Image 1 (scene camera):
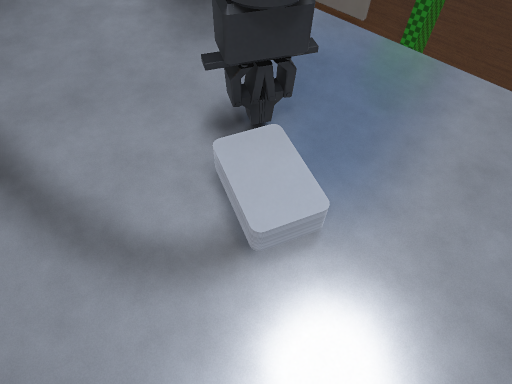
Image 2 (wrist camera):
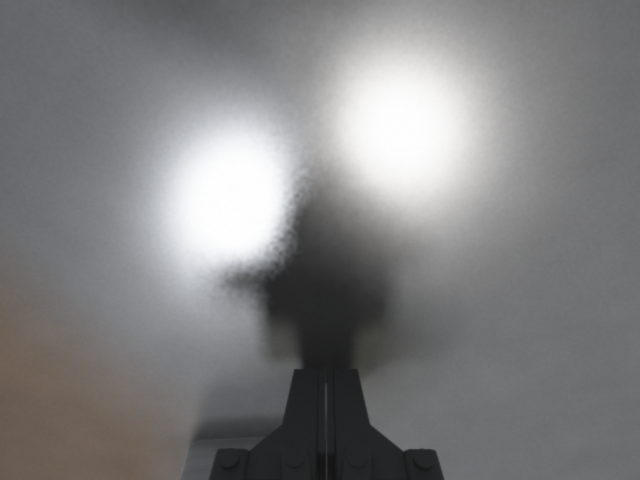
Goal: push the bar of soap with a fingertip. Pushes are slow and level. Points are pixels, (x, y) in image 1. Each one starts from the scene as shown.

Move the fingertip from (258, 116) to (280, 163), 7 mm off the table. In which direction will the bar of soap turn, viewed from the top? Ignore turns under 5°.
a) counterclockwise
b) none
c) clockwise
c

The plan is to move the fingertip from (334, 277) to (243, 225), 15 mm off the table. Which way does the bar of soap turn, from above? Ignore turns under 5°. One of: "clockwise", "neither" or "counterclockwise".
clockwise

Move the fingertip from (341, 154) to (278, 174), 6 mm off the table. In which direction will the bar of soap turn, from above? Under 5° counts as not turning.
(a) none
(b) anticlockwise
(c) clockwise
b

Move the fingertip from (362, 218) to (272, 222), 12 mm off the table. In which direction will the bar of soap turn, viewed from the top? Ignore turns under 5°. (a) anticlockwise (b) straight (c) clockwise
c

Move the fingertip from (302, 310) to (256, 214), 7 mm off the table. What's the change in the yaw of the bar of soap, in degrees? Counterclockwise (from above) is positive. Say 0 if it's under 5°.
-10

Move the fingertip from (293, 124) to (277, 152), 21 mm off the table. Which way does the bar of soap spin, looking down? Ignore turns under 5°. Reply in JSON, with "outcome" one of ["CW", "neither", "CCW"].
{"outcome": "CCW"}

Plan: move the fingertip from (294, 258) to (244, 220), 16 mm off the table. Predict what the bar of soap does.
It slides, and turns clockwise by about 20° (seen from above).

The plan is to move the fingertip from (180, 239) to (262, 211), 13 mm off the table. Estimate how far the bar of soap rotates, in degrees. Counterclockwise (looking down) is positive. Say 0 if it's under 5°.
26

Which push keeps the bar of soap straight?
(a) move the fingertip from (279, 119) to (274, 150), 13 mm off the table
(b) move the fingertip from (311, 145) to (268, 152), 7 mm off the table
(a)
